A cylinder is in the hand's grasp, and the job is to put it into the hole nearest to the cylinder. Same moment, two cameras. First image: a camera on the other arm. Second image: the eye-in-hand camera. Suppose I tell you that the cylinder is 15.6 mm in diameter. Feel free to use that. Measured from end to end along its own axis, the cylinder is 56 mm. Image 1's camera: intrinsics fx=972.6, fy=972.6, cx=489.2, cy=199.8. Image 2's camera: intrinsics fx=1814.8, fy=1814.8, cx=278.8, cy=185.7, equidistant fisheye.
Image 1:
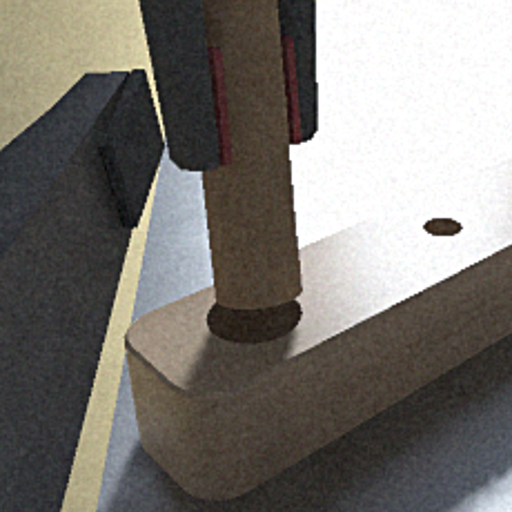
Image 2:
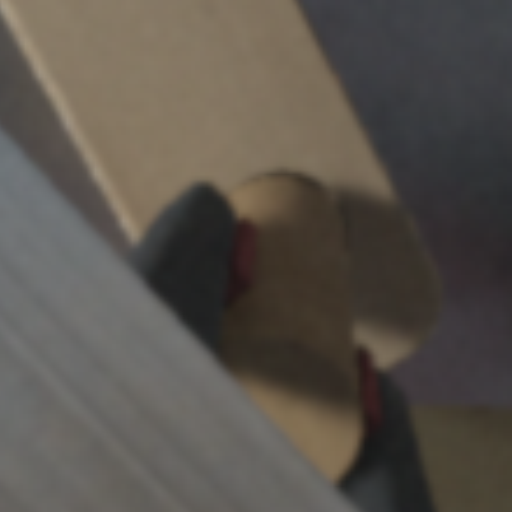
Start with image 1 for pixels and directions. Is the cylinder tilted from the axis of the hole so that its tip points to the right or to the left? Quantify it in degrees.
Right, 1°

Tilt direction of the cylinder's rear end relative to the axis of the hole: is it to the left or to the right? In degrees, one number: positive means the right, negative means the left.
-1

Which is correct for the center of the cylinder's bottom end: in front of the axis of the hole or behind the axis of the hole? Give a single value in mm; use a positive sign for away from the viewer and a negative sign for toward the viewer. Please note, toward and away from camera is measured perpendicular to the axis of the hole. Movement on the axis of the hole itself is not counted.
1.1

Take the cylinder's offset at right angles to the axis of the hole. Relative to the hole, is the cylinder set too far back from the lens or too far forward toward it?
Too far back from the lens, 1.1 mm.

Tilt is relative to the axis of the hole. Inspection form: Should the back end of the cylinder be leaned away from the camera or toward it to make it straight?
The back end should be leaned 15° toward the camera.

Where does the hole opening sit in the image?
(254, 315)

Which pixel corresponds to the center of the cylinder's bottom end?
(259, 293)

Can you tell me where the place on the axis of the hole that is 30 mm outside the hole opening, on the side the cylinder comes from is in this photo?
(243, 170)

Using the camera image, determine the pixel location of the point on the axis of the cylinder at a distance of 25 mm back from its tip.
(246, 160)

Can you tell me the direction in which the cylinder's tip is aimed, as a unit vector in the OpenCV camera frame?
[0.03, 0.97, 0.25]

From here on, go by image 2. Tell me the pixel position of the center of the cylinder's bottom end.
(278, 242)

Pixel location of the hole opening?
(279, 242)

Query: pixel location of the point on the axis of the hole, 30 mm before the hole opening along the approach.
(353, 321)

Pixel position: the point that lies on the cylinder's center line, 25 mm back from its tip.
(274, 310)

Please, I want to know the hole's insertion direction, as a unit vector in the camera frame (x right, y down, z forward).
[-0.25, -0.24, 0.94]

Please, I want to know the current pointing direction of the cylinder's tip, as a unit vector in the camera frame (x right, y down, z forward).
[0.01, -0.25, 0.97]

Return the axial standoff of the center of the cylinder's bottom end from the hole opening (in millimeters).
3.8 mm

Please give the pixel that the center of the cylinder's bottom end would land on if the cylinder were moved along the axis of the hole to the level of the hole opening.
(270, 233)

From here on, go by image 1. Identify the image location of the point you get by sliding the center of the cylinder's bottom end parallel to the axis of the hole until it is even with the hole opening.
(260, 310)
